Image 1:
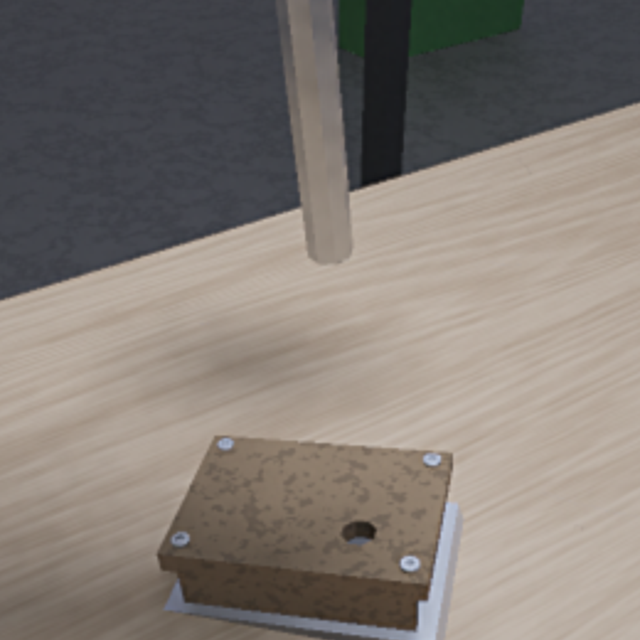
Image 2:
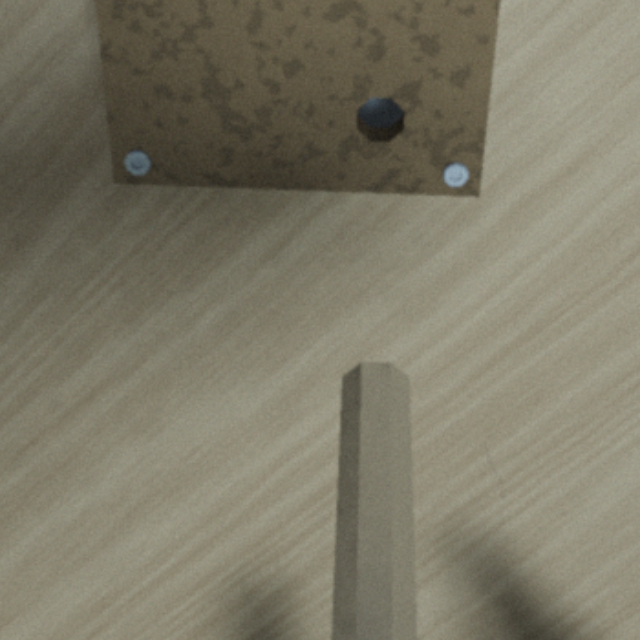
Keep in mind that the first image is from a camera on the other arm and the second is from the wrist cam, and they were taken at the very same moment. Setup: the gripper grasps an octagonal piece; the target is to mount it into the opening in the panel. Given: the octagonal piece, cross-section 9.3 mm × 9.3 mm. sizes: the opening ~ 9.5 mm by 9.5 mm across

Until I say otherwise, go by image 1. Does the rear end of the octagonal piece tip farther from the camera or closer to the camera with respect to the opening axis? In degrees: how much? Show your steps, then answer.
Leading end at [330, 255]
30 mm back along its center line: [316, 117]
If it were straight, that would be at [319, 113]
The difference has a component of 3.8 px closer to the camera
At about 1.78 px/mm, that's 3.8 / 1.78 = 2.1 mm
Its rear end leans asin(2.1 / 30) = 4° that way, so its leading end points farther from the camera
Answer: closer, 4°

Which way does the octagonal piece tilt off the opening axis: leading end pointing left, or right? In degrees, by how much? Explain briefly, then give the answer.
Leading end at [330, 255]
30 mm back along its center line: [316, 117]
If it were straight, that would be at [319, 113]
The difference has a component of 3.2 px left
At about 5.18 px/mm, that's 3.2 / 5.18 = 0.6 mm
Its rear end leans asin(0.6 / 30) = 1° that way, so its leading end points right
Answer: right, 1°

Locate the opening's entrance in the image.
[358, 532]

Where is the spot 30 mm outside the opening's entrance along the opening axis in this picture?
[352, 448]

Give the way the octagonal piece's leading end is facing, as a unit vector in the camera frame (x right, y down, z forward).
[0.14, 0.70, 0.70]

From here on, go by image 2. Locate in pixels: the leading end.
[375, 384]

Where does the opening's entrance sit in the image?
[380, 120]

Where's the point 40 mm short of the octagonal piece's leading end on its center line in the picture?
[374, 623]

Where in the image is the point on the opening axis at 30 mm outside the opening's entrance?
[381, 190]

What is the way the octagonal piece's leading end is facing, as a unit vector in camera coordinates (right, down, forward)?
[0.01, -0.63, 0.78]

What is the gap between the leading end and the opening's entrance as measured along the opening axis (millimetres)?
84.7 mm

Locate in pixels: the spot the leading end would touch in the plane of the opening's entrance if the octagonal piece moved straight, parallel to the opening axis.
[374, 127]

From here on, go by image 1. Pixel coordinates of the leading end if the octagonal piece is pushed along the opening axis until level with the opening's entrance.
[353, 536]

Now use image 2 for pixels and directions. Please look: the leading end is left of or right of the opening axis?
left

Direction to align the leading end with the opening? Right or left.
right

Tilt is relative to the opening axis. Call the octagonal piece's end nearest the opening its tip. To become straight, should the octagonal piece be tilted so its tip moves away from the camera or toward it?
It should be tilted so its tip moves away from the camera.
